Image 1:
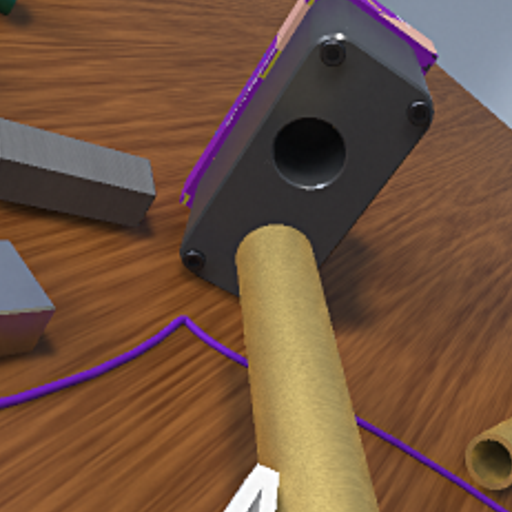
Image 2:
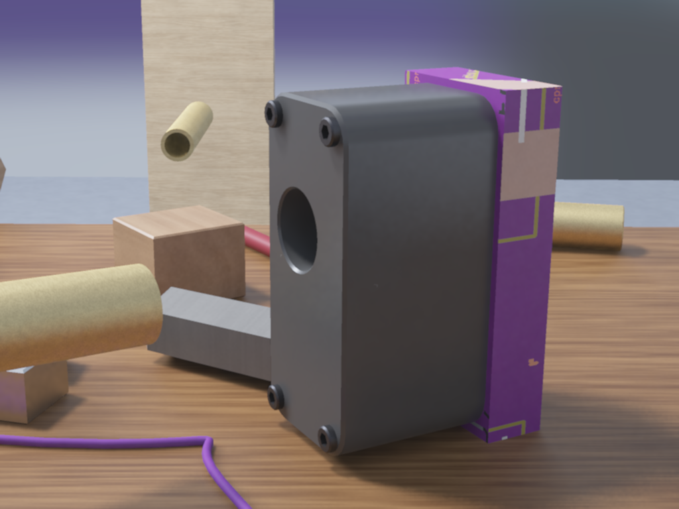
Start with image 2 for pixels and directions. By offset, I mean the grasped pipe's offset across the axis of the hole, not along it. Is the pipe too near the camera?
No
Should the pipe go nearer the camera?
Yes
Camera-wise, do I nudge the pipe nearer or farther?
nearer
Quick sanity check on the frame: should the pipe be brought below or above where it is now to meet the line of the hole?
Above
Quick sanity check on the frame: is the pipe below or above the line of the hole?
Below
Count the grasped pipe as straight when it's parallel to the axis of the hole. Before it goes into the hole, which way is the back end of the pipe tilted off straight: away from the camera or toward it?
The back end is tilted 8° toward the camera.
